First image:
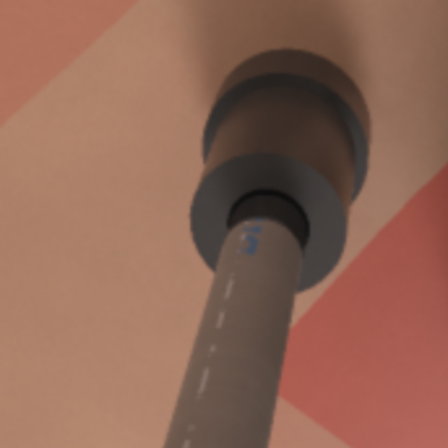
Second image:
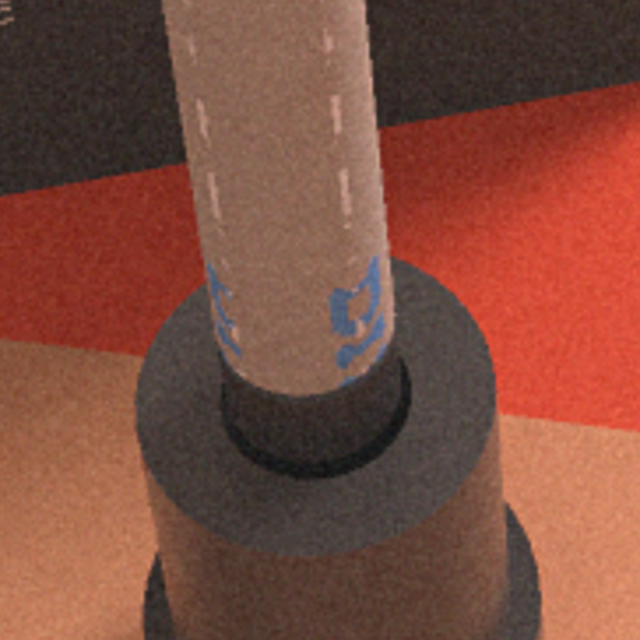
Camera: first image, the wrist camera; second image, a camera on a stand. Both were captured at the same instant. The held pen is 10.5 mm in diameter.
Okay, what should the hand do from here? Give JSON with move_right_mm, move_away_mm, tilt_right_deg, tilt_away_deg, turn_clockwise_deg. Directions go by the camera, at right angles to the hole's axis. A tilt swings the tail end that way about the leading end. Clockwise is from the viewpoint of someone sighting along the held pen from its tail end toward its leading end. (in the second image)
{"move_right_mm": 0.1, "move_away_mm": -0.1, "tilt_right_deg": 0, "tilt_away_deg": 0, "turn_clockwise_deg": 0}
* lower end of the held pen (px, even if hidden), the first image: (269, 227)
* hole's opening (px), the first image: (268, 227)
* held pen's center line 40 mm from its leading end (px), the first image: (231, 384)
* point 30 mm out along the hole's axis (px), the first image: (242, 338)
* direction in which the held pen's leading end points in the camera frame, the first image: [-0.01, -0.59, 0.81]
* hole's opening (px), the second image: (315, 396)
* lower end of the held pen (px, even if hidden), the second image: (314, 394)
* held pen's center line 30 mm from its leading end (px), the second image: (277, 105)
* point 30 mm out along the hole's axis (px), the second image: (279, 107)
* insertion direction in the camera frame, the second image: [-0.01, 0.63, 0.78]
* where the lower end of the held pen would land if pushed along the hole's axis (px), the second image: (314, 395)
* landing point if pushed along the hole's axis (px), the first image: (269, 227)

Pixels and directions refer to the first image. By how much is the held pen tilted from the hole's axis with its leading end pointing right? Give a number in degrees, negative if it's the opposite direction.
0.1

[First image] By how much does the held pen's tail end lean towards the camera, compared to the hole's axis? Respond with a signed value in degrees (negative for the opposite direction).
0.0
